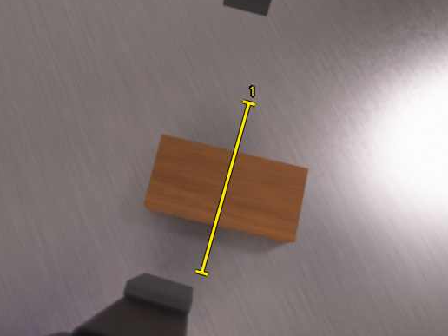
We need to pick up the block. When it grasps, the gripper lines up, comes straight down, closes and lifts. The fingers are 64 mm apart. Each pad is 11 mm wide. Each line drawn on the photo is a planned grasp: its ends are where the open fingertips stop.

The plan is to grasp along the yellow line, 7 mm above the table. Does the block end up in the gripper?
Yes.
